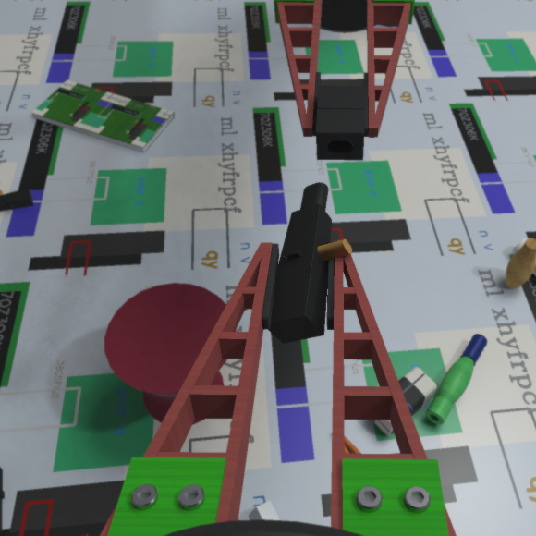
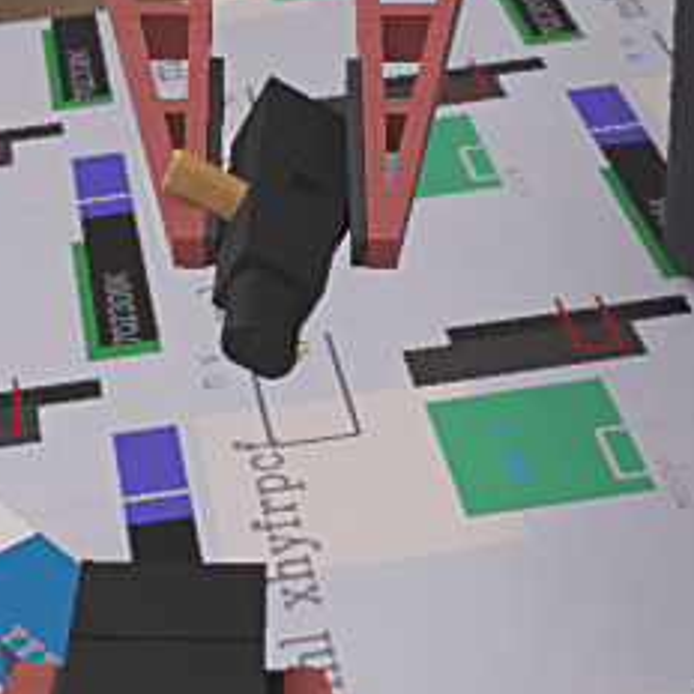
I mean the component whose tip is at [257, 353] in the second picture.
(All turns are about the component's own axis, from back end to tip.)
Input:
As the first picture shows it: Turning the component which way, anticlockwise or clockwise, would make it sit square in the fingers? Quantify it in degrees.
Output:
clockwise, 28.0°
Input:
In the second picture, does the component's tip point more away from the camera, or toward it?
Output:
toward
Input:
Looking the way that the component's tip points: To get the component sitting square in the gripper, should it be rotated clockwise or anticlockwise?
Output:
clockwise
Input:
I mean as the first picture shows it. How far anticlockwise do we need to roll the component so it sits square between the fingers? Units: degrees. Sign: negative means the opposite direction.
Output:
-28.0
